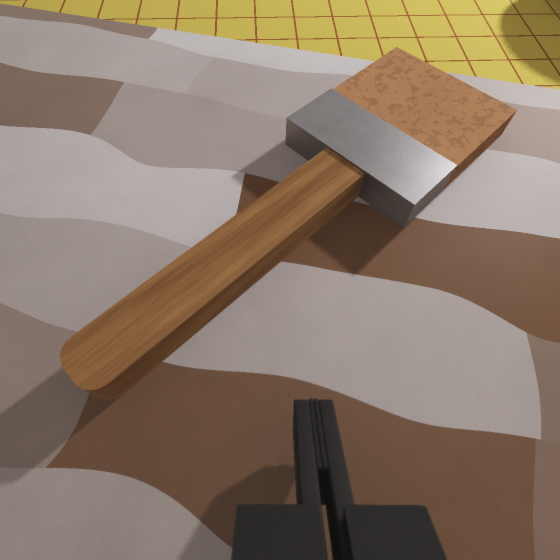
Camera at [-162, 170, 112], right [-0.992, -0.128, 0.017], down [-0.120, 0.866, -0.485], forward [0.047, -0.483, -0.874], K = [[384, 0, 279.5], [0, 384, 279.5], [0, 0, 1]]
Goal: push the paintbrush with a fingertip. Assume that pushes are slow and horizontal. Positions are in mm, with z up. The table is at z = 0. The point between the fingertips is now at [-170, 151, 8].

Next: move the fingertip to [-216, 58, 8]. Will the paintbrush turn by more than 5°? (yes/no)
no
